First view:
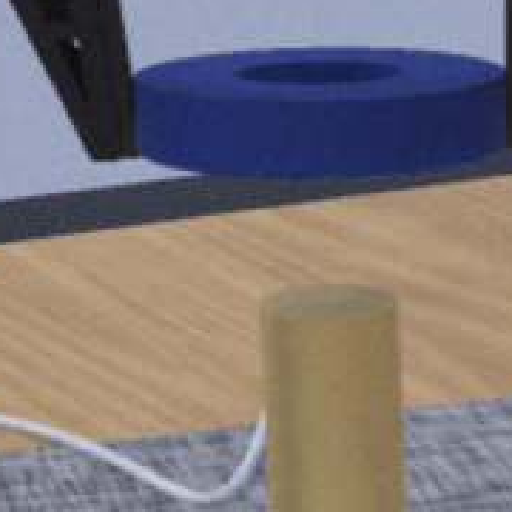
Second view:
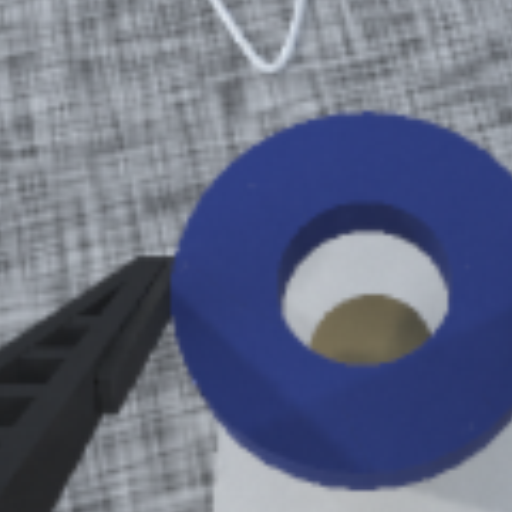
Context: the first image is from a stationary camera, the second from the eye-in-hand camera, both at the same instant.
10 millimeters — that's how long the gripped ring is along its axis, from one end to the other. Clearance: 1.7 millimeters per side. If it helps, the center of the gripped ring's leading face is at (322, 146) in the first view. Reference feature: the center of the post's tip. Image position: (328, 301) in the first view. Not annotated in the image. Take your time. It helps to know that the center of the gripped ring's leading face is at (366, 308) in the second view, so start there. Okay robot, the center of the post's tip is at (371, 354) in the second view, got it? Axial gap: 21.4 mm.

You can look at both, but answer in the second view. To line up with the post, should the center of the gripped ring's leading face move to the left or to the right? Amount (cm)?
0.02 cm left

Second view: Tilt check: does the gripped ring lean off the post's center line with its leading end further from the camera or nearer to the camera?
Nearer

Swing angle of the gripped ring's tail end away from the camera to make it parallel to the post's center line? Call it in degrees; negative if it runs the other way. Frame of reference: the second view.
-2

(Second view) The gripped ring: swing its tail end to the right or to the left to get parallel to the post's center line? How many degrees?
1° left
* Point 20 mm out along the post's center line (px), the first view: (321, 157)
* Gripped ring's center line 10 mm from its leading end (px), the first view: (320, 72)
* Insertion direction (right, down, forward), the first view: [0.02, 0.96, 0.29]
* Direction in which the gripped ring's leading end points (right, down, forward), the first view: [0.00, 0.97, 0.25]
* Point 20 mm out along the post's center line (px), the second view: (365, 313)
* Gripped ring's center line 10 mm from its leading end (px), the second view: (364, 281)
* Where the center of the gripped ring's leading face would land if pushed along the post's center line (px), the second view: (372, 352)
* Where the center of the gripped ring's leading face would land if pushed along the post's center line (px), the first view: (329, 300)

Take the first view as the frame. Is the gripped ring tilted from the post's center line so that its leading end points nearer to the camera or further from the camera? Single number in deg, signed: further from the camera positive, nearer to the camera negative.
-2

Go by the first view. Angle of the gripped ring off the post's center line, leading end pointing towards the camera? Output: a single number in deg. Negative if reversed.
+2
